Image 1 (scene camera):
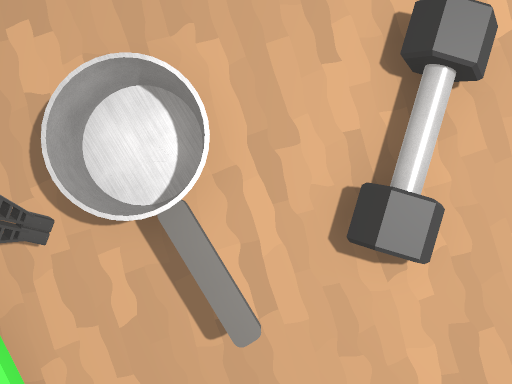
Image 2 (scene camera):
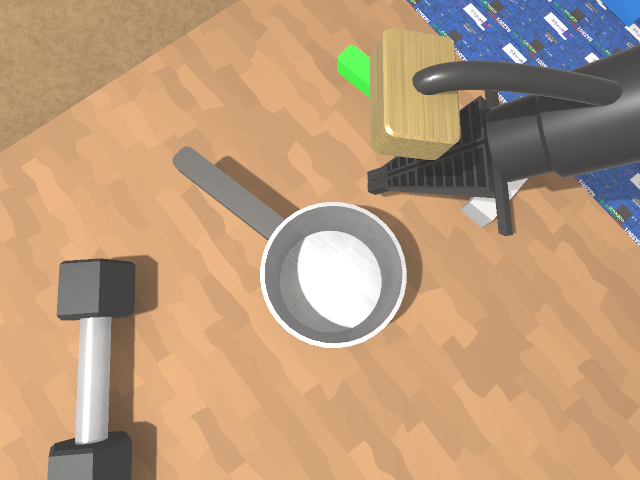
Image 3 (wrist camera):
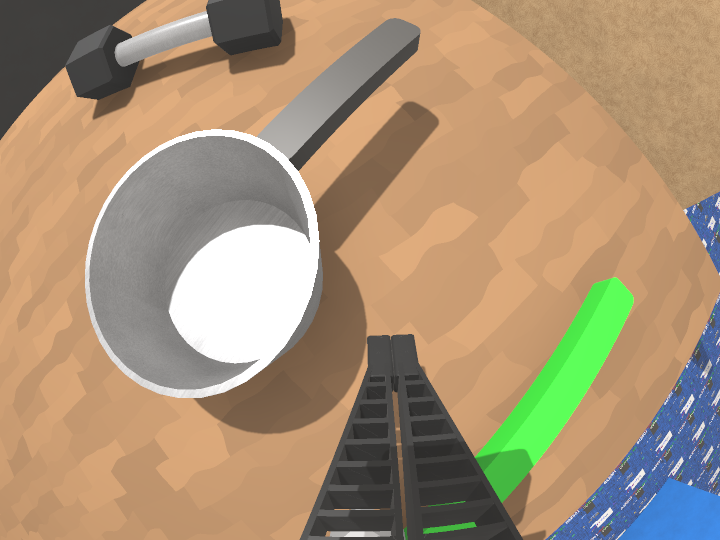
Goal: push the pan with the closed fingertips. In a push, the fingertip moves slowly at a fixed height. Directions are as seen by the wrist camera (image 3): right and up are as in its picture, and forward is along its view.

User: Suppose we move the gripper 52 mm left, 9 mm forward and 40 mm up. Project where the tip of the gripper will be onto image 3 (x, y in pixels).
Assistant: (278, 254)

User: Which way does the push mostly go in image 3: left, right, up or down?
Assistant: left

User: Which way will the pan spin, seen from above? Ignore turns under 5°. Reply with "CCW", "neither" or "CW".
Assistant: CCW

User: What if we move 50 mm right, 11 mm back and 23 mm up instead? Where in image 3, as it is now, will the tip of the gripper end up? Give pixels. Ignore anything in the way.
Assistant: (507, 294)

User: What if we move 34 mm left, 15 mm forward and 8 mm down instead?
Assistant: (319, 353)

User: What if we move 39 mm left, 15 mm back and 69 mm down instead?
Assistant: (305, 489)

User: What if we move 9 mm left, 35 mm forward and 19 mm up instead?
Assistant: (367, 296)
